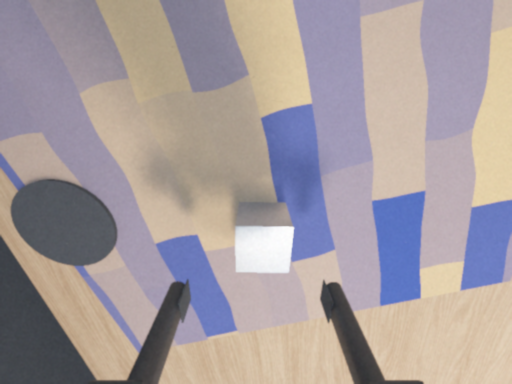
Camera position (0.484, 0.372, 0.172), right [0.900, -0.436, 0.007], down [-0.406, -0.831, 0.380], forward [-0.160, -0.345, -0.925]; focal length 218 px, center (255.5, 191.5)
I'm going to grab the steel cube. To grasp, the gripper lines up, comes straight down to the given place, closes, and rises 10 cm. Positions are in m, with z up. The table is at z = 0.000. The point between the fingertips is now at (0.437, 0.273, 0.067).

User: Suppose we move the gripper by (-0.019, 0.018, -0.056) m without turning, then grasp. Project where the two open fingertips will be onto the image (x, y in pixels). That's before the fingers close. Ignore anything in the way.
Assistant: (177, 230) and (274, 230)

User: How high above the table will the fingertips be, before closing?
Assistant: 0.011 m

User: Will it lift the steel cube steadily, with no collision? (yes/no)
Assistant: no

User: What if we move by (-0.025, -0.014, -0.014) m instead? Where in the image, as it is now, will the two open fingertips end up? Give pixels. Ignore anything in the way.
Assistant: (176, 297) and (289, 298)

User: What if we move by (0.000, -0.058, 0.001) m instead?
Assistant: (233, 345) and (348, 345)

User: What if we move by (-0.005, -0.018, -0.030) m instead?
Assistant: (207, 277) and (311, 277)
